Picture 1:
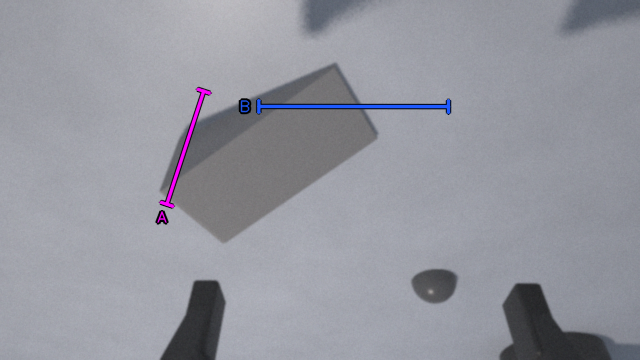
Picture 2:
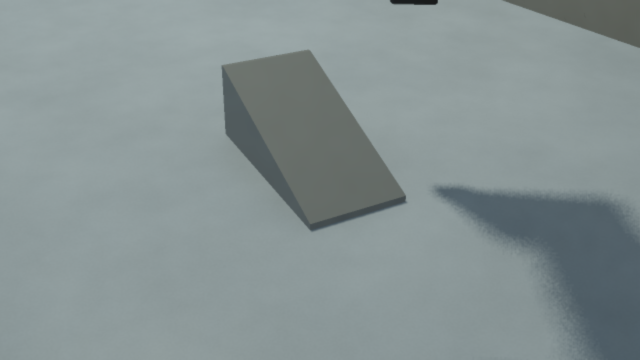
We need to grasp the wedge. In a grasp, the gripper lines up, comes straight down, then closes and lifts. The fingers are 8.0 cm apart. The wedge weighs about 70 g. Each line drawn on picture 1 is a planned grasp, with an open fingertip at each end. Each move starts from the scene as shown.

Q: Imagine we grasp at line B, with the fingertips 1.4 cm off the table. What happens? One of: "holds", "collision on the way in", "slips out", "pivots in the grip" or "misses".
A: collision on the way in

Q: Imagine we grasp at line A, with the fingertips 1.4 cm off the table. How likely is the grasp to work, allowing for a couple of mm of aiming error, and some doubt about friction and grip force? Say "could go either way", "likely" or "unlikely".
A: unlikely
